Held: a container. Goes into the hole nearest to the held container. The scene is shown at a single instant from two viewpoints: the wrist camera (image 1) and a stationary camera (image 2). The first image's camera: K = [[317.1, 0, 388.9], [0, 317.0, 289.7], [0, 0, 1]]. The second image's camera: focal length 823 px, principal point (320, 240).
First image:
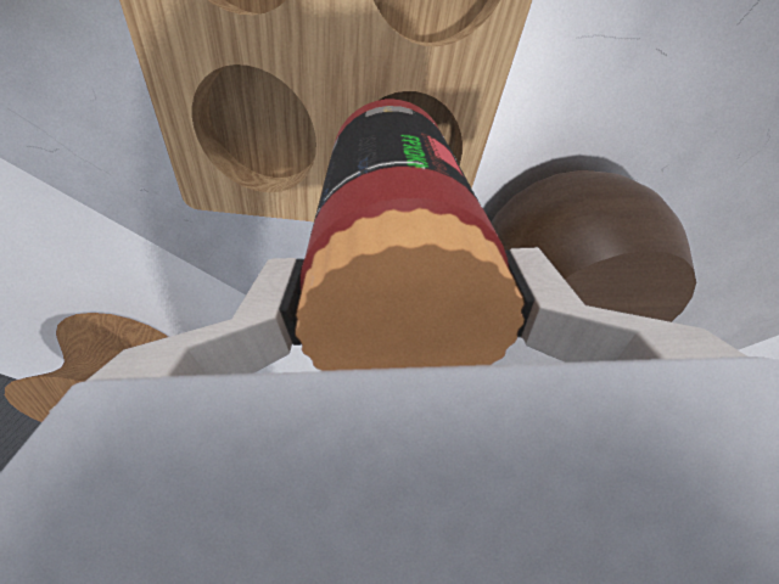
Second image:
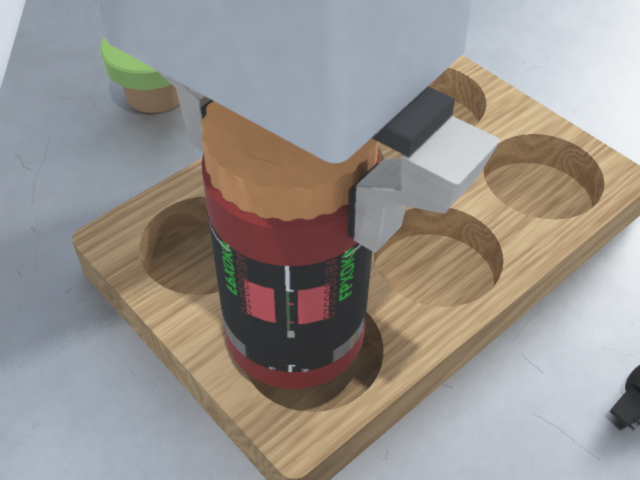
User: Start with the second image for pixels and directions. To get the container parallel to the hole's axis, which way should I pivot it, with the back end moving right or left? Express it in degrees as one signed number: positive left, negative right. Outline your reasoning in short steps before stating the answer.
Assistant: Leading end at (294, 330)
50 mm back along its center line: (293, 244)
If it were straight, that would be at (291, 242)
The difference has a component of 1.6 px right
At about 3.12 px/mm, that's 1.6 / 3.12 = 0.5 mm
Its back end leans asin(0.5 / 50) = 1° that way, so its leading end points left
Final answer: 1
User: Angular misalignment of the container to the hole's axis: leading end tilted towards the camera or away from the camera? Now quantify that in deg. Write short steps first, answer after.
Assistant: If it were straight, the container would be seen about 34° from end-on
It's seen about 33° from end-on
Its back end leans 34 - 33 = 1° towards the camera, so its leading end points away from the camera
Final answer: away, 1°
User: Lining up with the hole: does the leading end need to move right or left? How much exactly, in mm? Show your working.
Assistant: Leading end at (294, 330), hole at (312, 348)
Gap along the axis ≈ 5.0 mm
Pushed straight in, it lands at (295, 337)
Its miss has a component of 17.3 px left
Scale that way ≈ 2.7 px/mm
Offset = 17.3 / 2.7 = 6.4 mm
Final answer: right, 6.4 mm
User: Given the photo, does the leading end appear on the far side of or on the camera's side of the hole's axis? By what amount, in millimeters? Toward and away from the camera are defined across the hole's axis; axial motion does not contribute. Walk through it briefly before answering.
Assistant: The second image: leading end at (294, 330), hole at (312, 348)
The first image: leading end at (389, 161), hole at (406, 156)
Let g be the gap along the axis, d the offset away from the second image's camera, and s the offset to the right in the second image
s ≈ -6.4 mm
In the second image it looks 6.6 mm out along the axis: 0.54 g + 0.84 d + 0.02 s = 6.6
In the first image it looks 0.7 mm out along the axis: 0.33 g - 0.82 d - 0.47 s = 0.7
Solving: g = 5.0 mm, d = 4.8 mm
Final answer: far side, 4.8 mm
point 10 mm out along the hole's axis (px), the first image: (407, 164)
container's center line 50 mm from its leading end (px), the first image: (395, 216)
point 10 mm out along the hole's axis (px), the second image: (312, 333)
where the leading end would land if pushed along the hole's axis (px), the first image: (389, 158)
